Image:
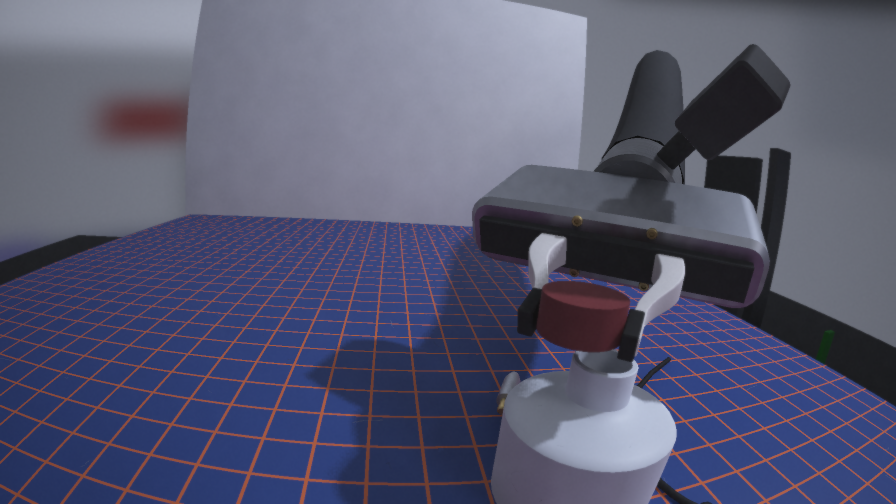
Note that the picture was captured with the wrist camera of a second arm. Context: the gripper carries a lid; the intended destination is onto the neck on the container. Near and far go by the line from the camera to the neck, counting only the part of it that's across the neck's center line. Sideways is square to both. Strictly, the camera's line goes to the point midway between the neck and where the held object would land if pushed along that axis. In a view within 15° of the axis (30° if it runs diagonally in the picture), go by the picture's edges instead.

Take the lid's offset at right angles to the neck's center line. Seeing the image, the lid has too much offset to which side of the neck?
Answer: The left

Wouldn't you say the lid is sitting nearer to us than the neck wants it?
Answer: Yes

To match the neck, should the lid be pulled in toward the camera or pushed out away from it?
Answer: Pushed out

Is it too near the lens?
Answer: Yes
